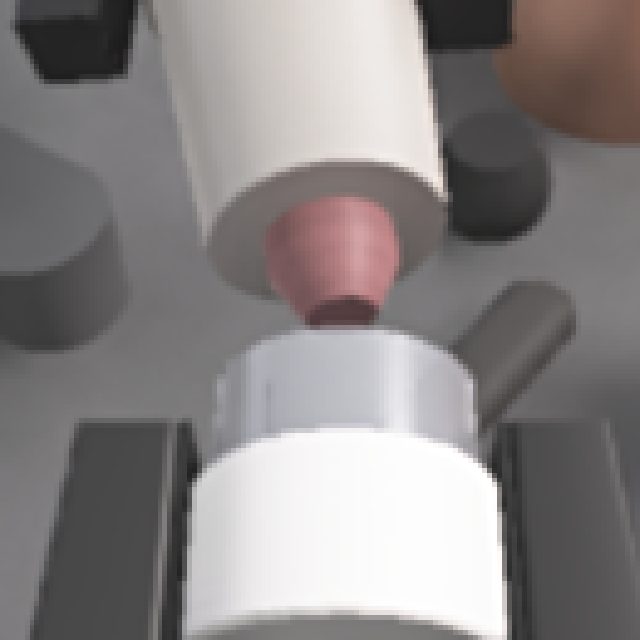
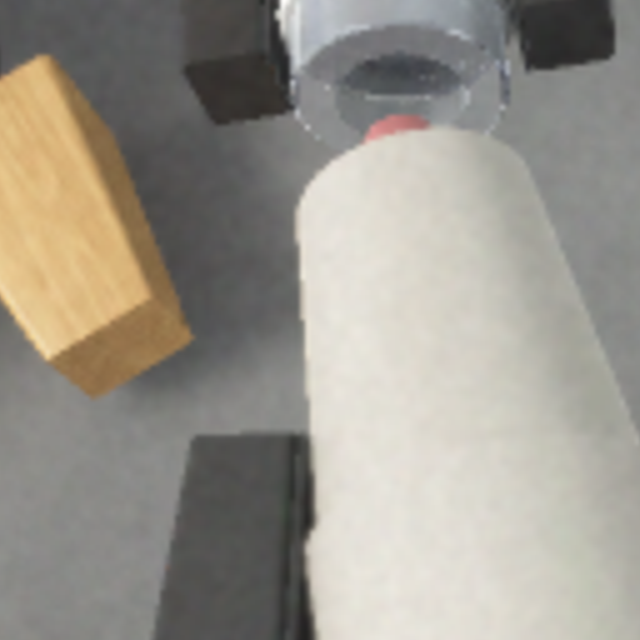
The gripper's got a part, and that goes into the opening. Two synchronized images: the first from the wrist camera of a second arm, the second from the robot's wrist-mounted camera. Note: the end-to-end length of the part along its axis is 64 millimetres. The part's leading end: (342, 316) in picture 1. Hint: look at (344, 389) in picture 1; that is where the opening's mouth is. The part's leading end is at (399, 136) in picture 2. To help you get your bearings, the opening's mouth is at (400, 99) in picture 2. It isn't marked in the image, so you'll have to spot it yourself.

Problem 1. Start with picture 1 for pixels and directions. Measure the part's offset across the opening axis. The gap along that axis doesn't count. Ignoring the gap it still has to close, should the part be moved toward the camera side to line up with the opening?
No

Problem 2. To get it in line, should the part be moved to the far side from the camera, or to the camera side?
To the far side from the camera, 2 mm.

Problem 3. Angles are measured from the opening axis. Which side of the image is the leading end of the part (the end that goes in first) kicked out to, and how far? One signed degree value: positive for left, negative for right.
-9°
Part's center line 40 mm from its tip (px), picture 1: (286, 5)
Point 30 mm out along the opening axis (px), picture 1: (344, 125)
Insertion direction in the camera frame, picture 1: [0.00, 0.83, -0.56]
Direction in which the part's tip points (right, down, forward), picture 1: [0.15, 0.81, -0.57]
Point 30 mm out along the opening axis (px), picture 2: (408, 350)
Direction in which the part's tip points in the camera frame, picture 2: [-0.22, -0.82, 0.52]
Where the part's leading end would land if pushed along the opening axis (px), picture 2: (398, 87)
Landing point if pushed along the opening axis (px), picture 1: (342, 379)
